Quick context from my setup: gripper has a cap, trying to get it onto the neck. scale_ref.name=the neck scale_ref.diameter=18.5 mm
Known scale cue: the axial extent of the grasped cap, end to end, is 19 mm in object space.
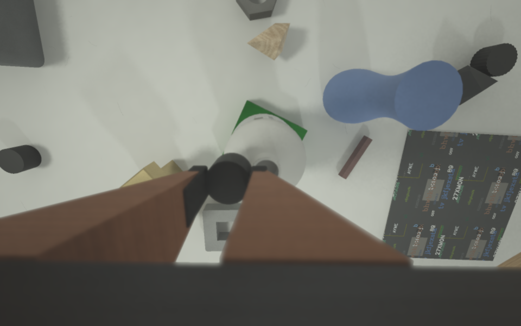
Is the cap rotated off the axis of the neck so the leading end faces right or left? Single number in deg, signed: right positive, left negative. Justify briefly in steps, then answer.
Leading end at [232, 172]
10 mm back along its center line: [230, 177]
If it were straight, that would be at [230, 177]
The difference has a component of 0.8 px left
At about 1.83 px/mm, that's 0.8 / 1.83 = 0.4 mm
Its rear end leans asin(0.4 / 10) = 2° that way, so its leading end points right
Answer: +2
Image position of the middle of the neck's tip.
[266, 172]
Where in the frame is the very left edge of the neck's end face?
[250, 170]
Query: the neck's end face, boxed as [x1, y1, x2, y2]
[250, 157, 281, 186]
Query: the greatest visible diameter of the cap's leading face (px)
40
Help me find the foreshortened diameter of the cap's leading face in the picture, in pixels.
38
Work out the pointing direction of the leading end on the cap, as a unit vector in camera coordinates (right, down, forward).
[0.03, -0.27, 0.96]
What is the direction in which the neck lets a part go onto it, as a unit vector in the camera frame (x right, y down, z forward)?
[-0.02, -0.28, 0.96]
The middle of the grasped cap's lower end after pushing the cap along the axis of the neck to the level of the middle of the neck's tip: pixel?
[232, 171]
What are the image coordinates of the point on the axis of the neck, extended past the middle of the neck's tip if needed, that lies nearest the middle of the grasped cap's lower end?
[266, 172]
